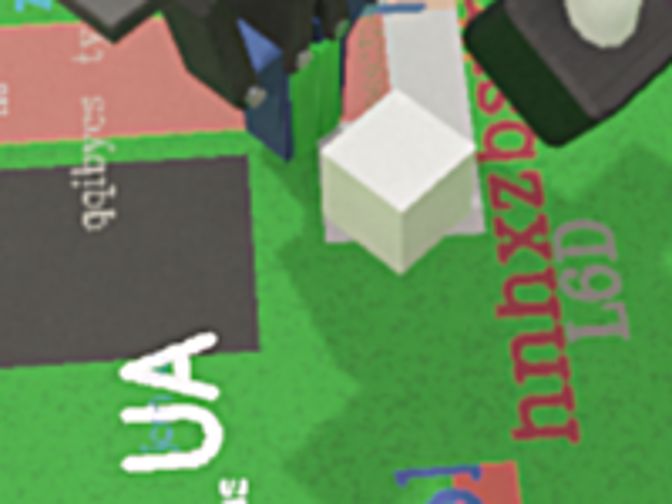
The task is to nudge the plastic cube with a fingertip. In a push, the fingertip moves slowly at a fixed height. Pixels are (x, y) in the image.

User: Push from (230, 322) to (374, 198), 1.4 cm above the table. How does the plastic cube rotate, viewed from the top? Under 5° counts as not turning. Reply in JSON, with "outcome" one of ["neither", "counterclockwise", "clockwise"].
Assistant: {"outcome": "neither"}
